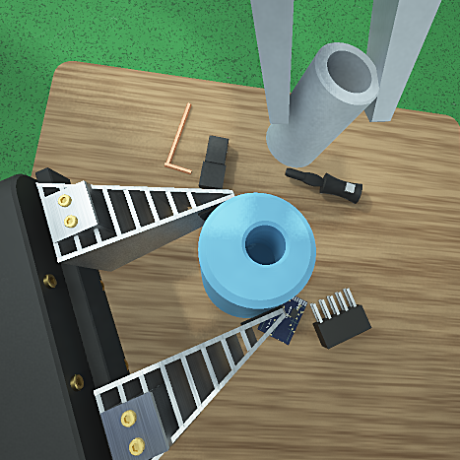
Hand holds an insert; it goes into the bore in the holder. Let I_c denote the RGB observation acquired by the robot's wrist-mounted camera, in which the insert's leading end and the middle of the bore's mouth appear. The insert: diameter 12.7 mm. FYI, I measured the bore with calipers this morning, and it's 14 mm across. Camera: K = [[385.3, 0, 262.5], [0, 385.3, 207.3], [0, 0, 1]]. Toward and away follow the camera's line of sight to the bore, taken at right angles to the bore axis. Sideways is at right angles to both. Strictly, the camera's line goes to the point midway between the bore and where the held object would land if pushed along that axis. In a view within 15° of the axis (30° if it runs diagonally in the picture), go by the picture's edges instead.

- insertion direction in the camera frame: [-0.12, 0.33, 0.93]
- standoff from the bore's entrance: 49 mm
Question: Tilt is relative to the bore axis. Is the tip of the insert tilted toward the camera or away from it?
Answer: toward
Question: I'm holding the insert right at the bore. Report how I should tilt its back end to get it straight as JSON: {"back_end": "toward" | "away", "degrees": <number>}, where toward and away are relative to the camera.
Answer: {"back_end": "toward", "degrees": 5}
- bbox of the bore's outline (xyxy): [245, 224, 286, 264]
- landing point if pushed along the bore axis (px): [264, 212]
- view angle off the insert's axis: 37°
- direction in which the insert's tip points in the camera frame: [-0.32, 0.33, 0.89]
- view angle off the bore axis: 16°
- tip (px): [292, 142]
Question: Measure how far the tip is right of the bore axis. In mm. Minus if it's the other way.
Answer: -5
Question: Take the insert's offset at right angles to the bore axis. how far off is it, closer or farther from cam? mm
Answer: farther, 10 mm
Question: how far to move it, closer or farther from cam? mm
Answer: closer, 10 mm
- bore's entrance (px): [266, 243]
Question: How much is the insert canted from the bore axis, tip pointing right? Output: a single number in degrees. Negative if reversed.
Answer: -11
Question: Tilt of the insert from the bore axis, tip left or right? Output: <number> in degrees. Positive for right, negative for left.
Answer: -11
